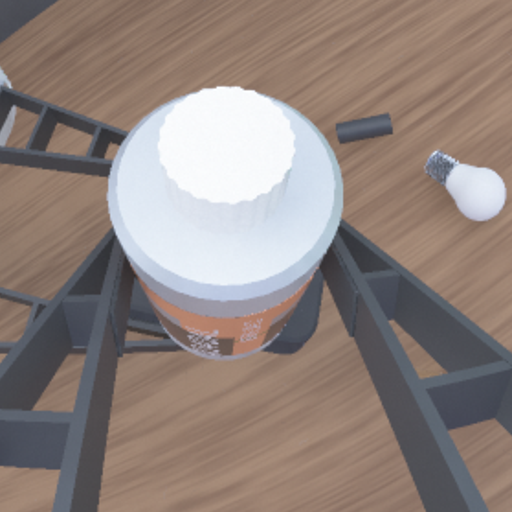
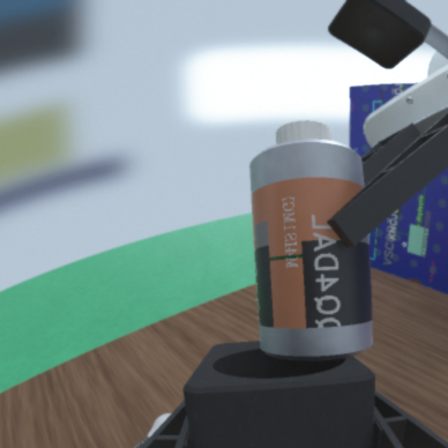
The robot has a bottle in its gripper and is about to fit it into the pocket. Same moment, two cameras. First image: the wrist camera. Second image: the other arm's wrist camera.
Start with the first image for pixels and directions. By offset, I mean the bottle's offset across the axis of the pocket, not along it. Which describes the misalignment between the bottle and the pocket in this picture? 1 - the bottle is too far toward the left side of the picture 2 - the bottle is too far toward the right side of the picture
2
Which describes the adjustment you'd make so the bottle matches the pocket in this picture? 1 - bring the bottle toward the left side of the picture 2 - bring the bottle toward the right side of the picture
1
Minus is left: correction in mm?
-7.4 mm
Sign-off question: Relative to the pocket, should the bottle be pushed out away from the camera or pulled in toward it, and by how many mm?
Out away from the camera, 17.6 mm
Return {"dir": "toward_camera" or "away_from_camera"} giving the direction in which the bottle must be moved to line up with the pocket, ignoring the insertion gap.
{"dir": "away_from_camera"}
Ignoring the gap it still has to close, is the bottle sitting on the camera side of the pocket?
Yes
